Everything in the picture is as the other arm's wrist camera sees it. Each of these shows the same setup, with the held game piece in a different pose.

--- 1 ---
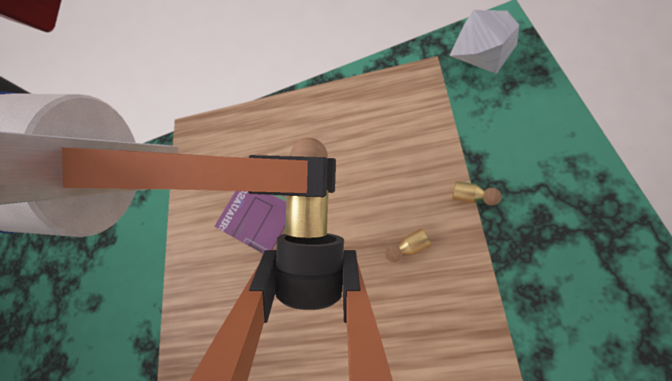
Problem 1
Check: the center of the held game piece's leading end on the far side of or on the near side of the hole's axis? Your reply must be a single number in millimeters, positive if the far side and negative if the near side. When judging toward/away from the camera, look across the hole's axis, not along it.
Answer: -1

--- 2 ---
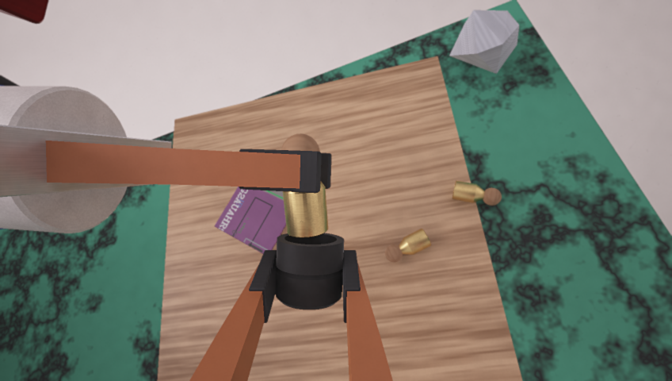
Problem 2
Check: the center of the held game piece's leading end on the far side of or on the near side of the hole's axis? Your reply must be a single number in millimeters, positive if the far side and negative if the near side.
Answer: -1

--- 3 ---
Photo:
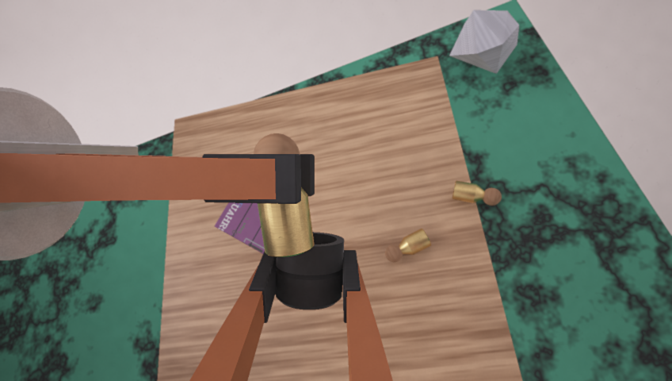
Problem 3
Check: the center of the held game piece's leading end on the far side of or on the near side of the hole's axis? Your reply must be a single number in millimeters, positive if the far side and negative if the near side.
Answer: -24

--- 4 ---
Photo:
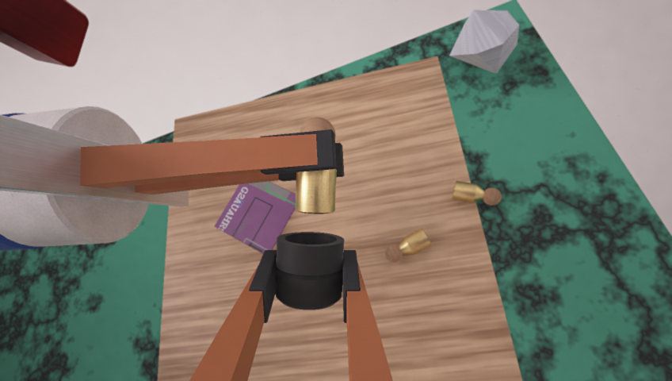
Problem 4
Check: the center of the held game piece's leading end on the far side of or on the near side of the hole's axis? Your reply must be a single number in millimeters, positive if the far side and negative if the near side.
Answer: +5

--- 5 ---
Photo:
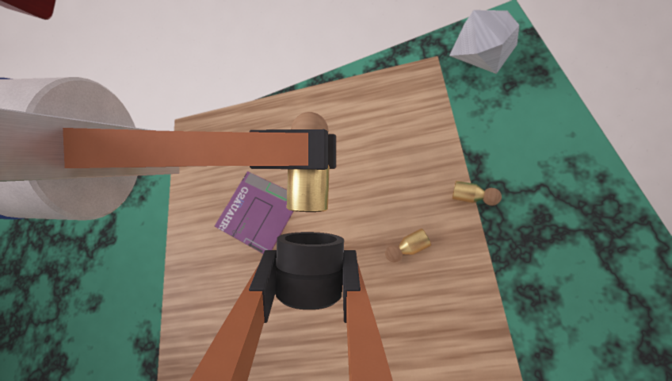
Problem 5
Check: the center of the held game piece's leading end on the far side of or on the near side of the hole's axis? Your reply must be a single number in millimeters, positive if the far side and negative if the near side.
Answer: 0

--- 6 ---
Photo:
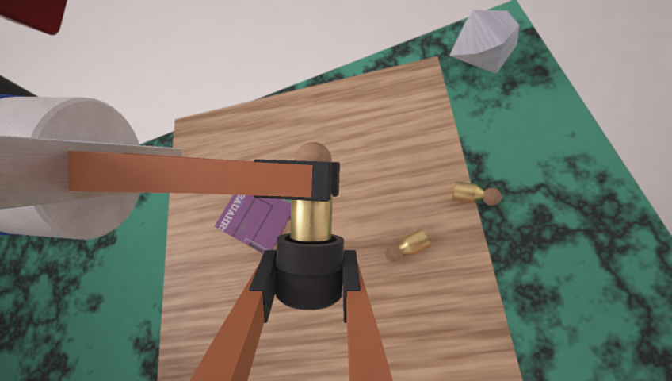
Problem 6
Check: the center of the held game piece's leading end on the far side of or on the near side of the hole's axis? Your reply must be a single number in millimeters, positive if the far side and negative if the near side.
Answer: 0

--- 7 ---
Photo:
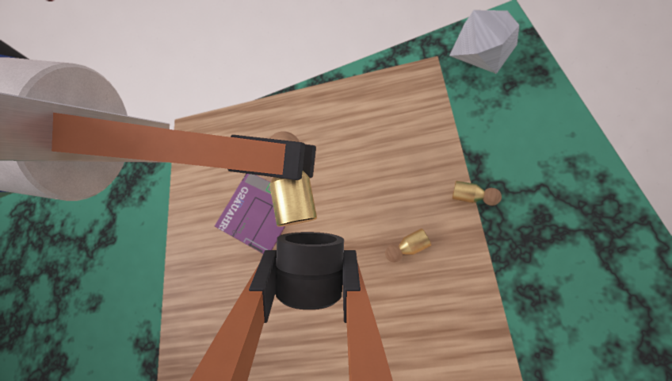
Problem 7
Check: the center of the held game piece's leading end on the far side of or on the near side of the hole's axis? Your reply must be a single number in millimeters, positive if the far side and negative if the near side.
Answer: +1

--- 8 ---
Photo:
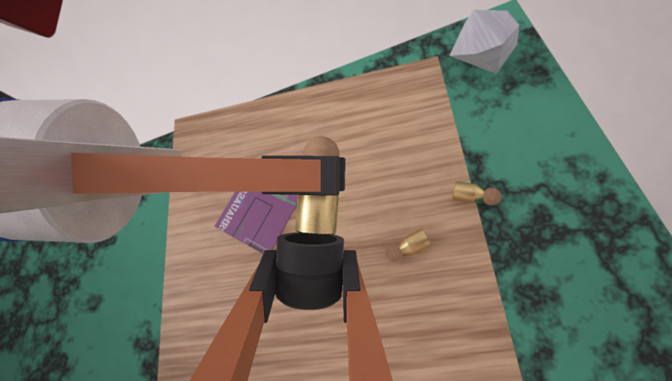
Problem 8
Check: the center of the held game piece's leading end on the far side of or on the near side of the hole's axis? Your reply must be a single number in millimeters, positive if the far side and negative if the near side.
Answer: 0
